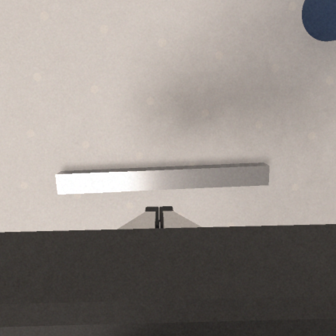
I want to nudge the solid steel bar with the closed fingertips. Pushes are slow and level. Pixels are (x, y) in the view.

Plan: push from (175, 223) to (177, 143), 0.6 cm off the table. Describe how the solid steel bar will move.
It slides, and turns counterclockwise by about 25° (seen from above).
